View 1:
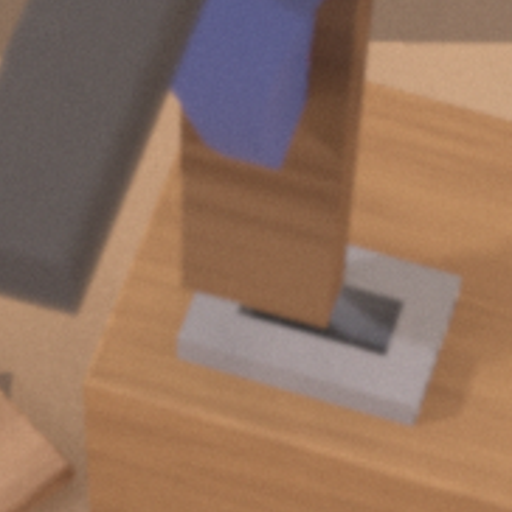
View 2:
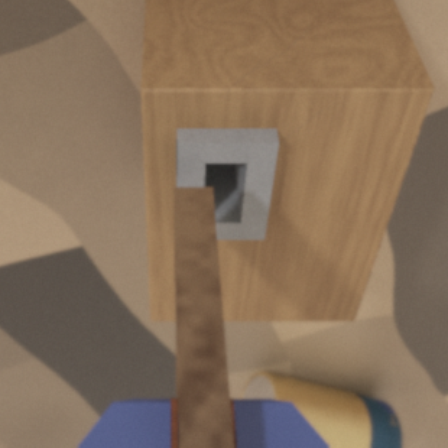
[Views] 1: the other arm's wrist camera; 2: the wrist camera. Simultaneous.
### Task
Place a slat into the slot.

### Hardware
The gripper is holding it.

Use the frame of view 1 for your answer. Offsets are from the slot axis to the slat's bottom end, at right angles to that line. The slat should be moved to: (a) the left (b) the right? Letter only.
b

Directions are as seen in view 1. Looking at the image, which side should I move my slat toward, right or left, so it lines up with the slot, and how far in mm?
Right, 7 mm

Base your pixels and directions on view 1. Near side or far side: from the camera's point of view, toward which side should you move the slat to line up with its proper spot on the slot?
Far side

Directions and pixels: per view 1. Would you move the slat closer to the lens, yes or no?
No

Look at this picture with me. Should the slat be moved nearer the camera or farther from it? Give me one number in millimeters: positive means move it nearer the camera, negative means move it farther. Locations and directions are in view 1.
-5 mm
